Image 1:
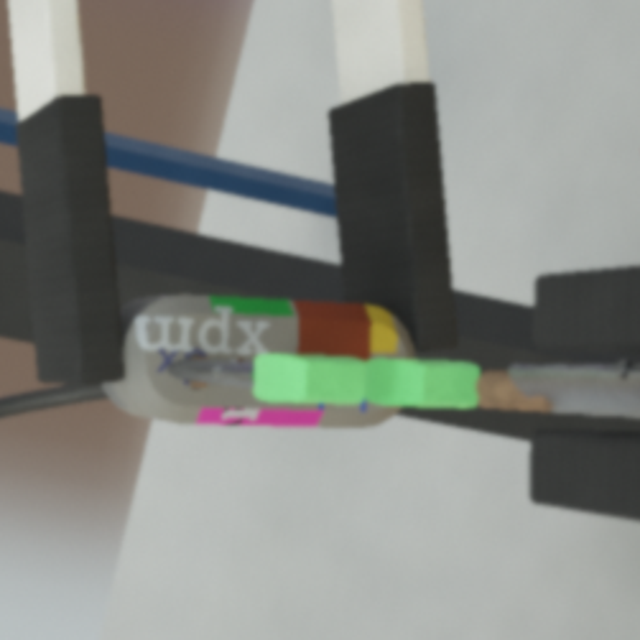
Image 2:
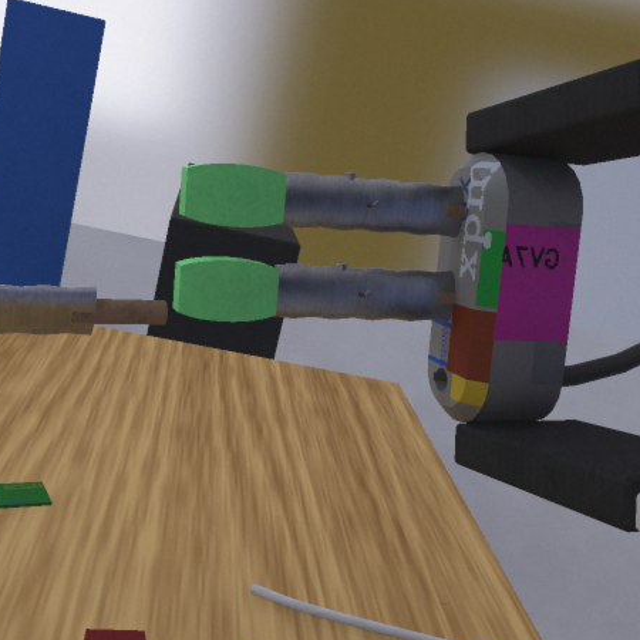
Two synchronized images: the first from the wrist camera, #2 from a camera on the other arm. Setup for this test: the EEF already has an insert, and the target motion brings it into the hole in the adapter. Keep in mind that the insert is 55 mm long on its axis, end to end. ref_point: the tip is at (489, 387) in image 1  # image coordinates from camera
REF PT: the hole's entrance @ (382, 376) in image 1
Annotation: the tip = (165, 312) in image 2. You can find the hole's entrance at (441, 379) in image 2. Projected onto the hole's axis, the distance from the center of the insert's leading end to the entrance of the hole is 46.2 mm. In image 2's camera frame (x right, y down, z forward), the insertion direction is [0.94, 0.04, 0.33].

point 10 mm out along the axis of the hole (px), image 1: (415, 379)
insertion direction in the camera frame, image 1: [-0.31, 0.01, 0.95]
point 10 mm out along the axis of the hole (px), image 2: (385, 379)
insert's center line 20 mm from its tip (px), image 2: (19, 310)
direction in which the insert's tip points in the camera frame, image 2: [0.94, 0.03, 0.35]
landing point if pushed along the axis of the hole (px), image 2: (447, 319)
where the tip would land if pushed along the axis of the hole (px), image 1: (316, 374)
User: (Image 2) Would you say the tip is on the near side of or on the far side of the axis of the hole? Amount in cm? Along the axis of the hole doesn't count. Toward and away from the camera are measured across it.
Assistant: near side, 0.2 cm
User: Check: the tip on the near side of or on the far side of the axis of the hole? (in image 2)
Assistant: near side
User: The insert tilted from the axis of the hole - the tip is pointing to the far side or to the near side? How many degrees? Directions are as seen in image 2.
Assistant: far side, 1°
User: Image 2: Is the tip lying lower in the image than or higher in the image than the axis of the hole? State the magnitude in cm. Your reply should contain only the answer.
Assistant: higher, 1.0 cm
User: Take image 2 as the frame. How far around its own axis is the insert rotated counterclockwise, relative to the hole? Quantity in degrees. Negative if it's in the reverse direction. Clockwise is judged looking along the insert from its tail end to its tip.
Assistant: -29
